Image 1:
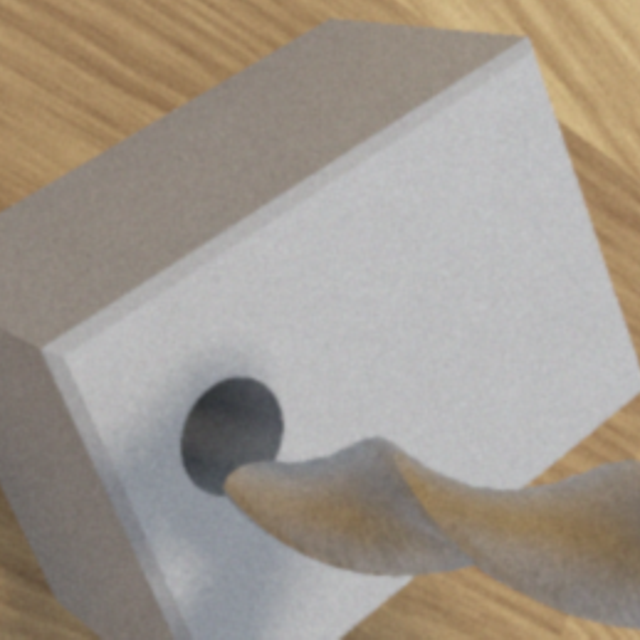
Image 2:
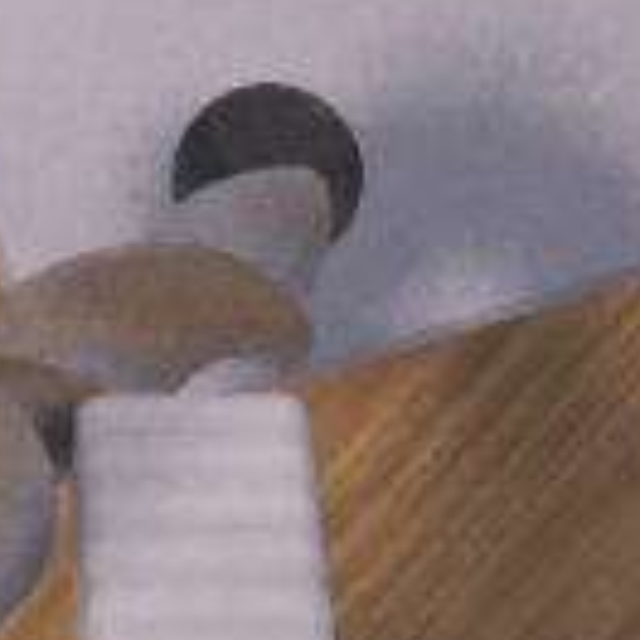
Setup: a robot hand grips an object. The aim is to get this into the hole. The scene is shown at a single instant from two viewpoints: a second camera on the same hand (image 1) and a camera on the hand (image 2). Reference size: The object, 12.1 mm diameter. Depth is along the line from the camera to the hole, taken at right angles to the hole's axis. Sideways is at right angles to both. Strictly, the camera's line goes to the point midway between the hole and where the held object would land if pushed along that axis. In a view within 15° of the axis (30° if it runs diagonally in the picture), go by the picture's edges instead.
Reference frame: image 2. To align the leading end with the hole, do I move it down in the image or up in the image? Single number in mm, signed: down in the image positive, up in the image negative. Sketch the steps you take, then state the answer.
Leading end at (278, 260), hole at (266, 179)
Gap along the axis ≈ 11.8 mm
Pushed straight in, it lands at (286, 217)
Its miss has a component of 38.1 px down in the image
Scale that way ≈ 15.03 px/mm
Offset = 38.1 / 15.03 = 2.5 mm
=> -2.5

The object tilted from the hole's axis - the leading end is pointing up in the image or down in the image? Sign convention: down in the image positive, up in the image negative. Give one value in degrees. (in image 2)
+4
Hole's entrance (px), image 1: (233, 436)
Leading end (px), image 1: (275, 489)
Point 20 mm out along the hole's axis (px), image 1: (344, 494)
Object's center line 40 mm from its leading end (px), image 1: (577, 535)
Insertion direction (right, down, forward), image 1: [-0.53, -0.07, 0.85]
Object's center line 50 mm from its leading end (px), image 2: (18, 431)
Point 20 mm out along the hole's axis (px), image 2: (250, 249)
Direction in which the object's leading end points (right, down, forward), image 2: [0.35, -0.28, 0.89]
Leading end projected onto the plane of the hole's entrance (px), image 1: (212, 455)
